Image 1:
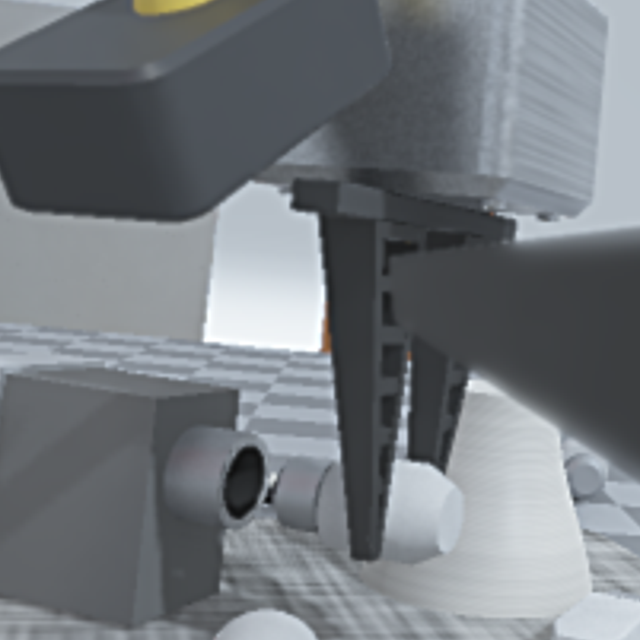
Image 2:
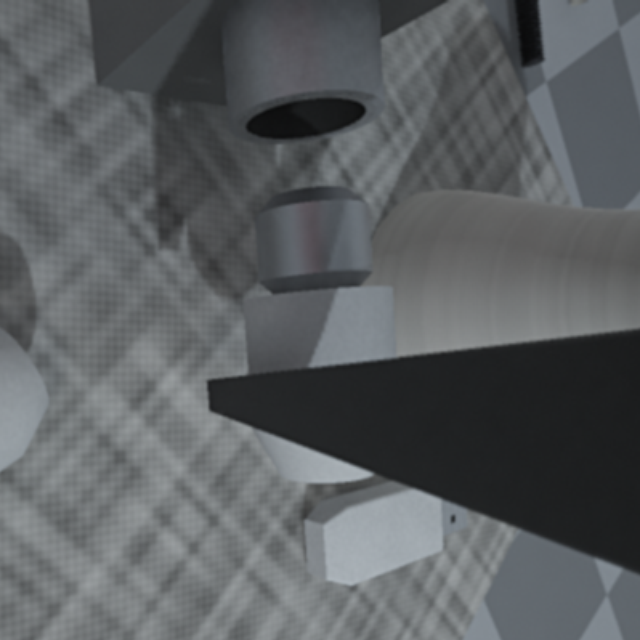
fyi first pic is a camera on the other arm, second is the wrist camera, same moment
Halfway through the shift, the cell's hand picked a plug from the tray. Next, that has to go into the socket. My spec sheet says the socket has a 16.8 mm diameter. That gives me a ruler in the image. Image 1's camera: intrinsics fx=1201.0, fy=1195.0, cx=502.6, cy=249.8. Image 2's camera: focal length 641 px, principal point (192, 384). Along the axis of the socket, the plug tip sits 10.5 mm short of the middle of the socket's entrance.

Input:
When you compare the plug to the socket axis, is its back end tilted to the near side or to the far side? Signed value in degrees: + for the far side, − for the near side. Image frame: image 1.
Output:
-0.1
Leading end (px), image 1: (285, 489)
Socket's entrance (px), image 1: (244, 481)
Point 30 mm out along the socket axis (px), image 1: (364, 503)
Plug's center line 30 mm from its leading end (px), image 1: (408, 512)
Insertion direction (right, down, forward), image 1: [-0.93, -0.09, 0.35]
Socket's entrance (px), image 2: (305, 120)
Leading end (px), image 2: (309, 195)
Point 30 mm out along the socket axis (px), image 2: (318, 333)
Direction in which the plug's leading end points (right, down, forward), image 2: [-0.08, -0.99, -0.07]
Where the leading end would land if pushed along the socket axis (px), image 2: (305, 120)
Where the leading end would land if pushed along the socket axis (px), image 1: (244, 481)
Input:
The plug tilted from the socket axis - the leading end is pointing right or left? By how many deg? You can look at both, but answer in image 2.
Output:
Right, 0.1 deg
